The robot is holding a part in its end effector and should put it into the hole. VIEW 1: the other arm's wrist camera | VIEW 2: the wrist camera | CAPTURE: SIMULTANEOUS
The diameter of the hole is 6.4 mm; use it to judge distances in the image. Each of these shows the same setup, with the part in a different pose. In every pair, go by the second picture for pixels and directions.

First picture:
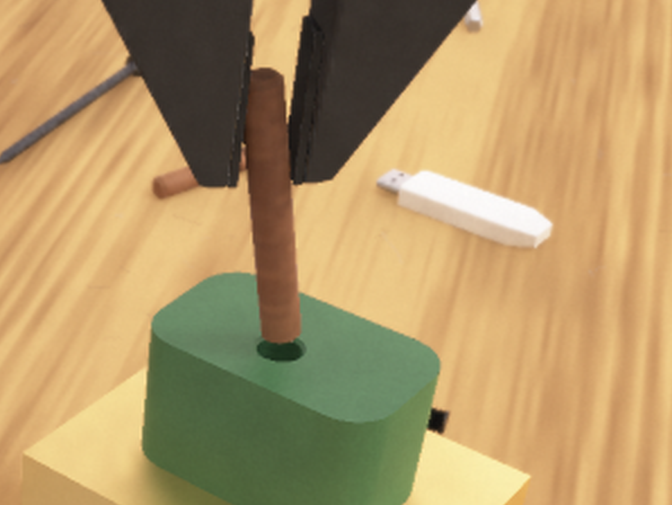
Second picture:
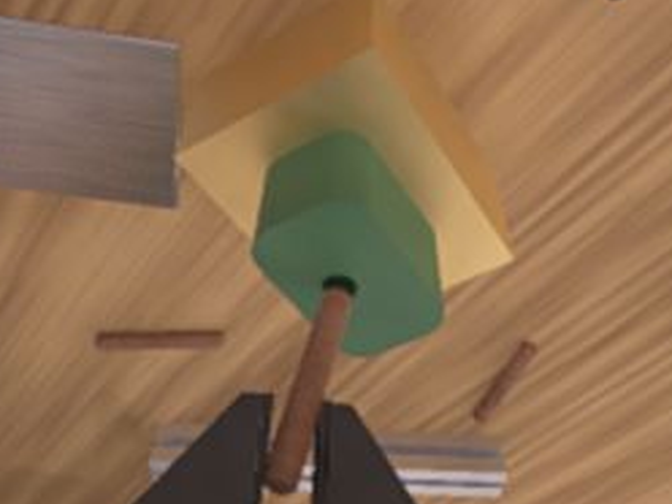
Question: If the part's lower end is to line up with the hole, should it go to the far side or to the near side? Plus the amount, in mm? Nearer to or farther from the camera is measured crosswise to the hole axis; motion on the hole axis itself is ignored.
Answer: near side, 0.1 mm

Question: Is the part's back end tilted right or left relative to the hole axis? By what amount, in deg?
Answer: left, 11 degrees
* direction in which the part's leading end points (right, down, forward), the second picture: [0.19, -0.57, 0.80]

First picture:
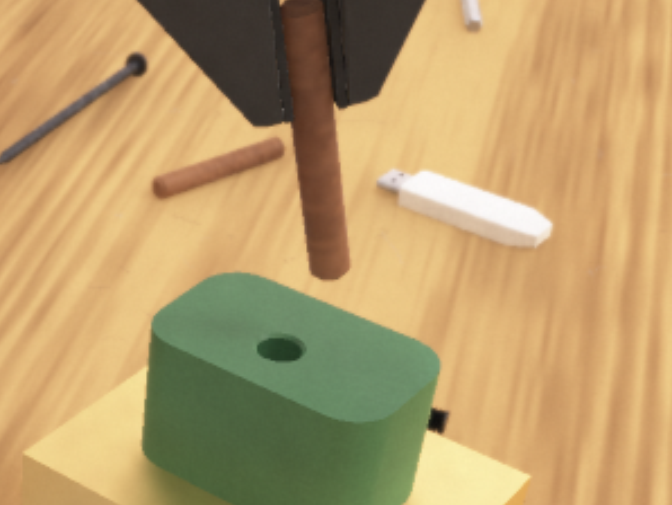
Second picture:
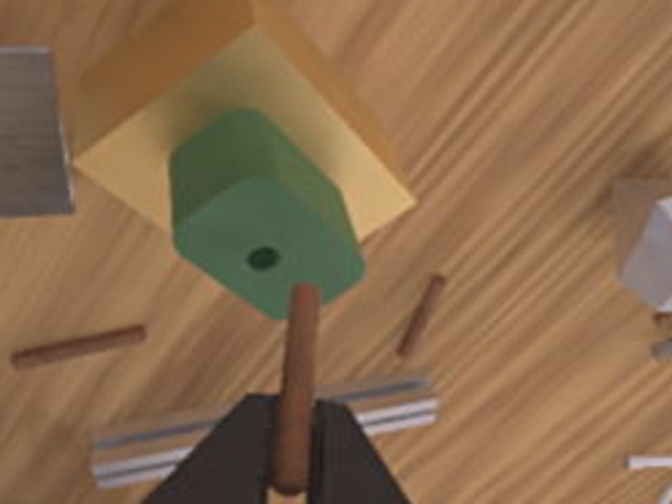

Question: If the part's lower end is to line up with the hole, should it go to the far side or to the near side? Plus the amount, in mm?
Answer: far side, 0.7 mm

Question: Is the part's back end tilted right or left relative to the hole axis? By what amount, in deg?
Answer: left, 13 degrees
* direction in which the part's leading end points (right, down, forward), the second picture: [0.00, -0.61, 0.79]

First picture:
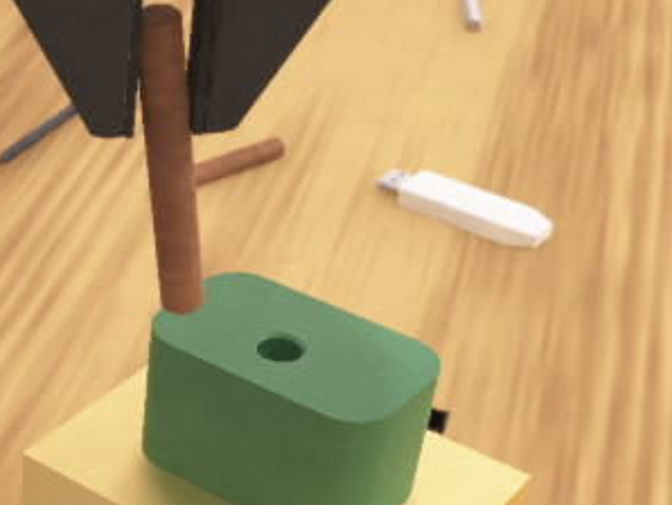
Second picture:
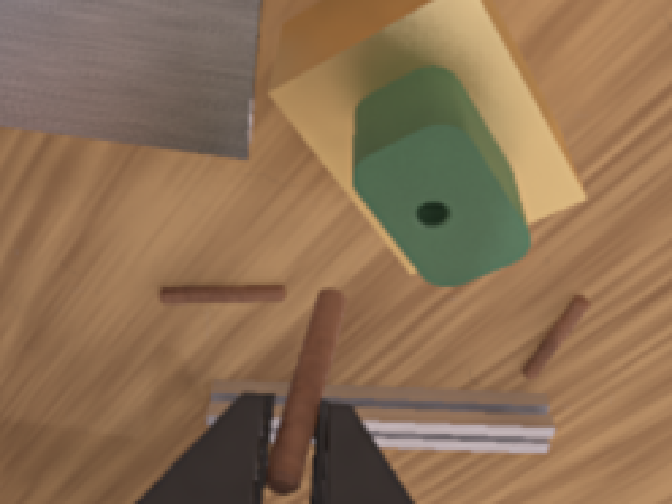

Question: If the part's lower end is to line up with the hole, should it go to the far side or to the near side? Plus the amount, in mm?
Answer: near side, 6.6 mm

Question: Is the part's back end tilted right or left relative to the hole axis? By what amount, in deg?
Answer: left, 9 degrees
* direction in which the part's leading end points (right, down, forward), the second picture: [0.15, -0.57, 0.81]

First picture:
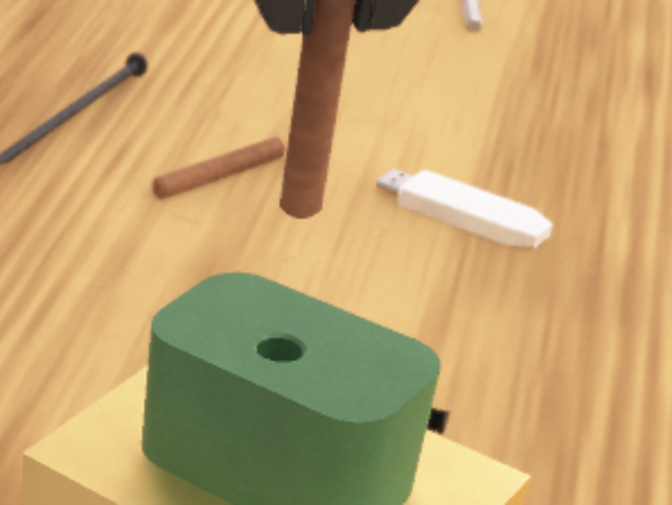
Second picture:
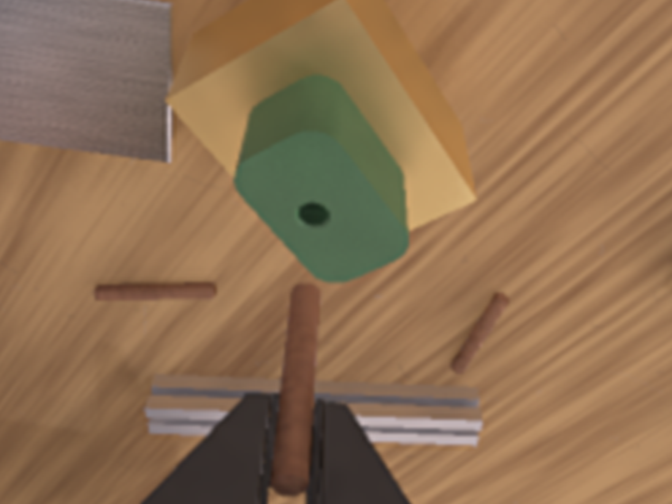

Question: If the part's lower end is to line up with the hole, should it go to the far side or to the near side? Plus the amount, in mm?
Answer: 0.0 mm

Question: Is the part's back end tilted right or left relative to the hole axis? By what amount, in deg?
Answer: 0 degrees
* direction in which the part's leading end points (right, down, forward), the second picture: [0.00, -0.61, 0.79]
